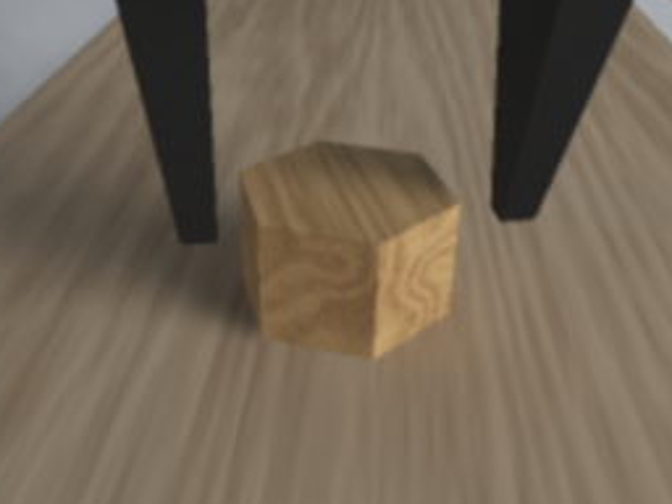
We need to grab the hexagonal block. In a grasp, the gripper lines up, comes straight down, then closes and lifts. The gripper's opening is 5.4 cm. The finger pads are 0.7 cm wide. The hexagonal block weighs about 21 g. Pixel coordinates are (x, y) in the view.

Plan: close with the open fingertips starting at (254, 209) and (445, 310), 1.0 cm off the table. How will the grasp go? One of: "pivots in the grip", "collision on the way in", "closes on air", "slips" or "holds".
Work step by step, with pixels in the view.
Way in: clear.
The fingers overlap it by 1.6 cm from their tips.
Width at the pads: 3.8 cm
Once gripped, the pads press on it head-on.
Weight: about 21 g
Center of mass: (344, 242), 0.1 cm horizontally from the middle of where it's gripped
The pads can hold that.
Answer: holds
